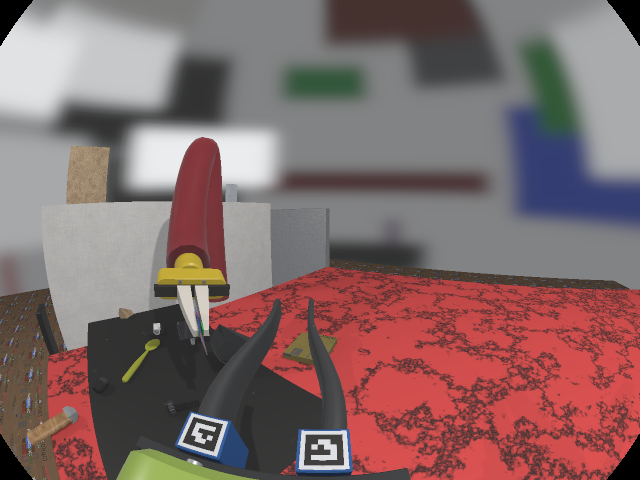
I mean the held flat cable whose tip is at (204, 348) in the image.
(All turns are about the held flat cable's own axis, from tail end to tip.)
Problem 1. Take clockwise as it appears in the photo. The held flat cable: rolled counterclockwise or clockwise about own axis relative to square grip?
counterclockwise

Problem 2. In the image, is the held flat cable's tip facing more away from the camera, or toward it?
toward
